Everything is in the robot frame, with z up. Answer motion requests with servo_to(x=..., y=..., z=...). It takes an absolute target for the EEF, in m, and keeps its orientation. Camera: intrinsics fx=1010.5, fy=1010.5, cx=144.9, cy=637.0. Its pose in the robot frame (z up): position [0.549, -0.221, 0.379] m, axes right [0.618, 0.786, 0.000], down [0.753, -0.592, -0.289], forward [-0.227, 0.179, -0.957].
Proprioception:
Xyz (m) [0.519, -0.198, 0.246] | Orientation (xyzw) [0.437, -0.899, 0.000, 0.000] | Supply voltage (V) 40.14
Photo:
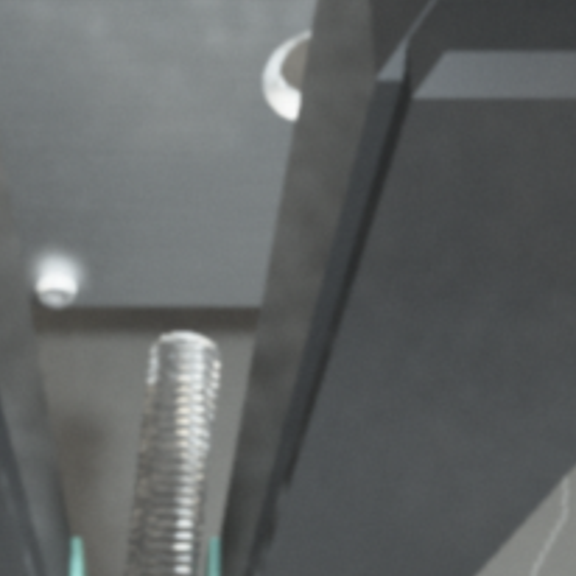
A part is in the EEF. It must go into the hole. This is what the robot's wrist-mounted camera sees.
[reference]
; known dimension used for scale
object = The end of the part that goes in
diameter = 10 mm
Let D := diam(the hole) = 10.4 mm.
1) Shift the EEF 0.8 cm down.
servo_to(x=0.519, y=-0.198, z=0.238)
